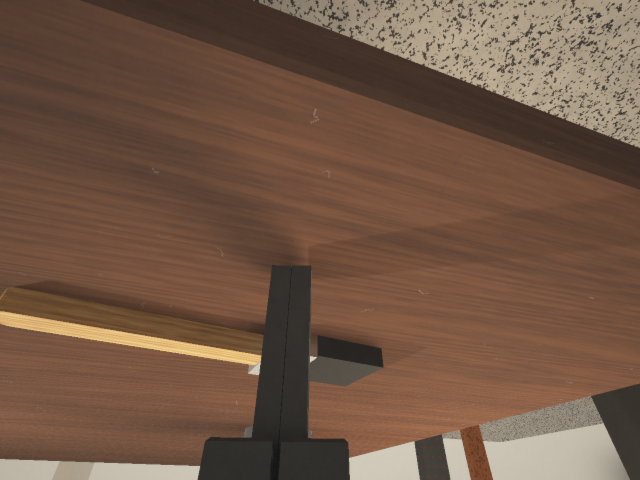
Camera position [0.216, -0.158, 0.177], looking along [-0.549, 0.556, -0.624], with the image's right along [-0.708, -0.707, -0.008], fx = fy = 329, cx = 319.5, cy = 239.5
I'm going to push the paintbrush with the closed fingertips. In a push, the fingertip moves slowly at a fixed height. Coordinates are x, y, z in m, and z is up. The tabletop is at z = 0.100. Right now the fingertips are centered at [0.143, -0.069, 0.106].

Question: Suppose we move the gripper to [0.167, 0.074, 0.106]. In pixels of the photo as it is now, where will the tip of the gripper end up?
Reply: [107, 352]

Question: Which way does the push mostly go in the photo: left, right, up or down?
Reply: left

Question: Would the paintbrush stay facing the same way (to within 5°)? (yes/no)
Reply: no

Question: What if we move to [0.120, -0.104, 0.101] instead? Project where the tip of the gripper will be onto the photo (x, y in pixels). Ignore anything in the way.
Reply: [397, 258]

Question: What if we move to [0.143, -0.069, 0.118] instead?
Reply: [291, 307]

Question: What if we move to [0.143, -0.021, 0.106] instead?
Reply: [227, 317]
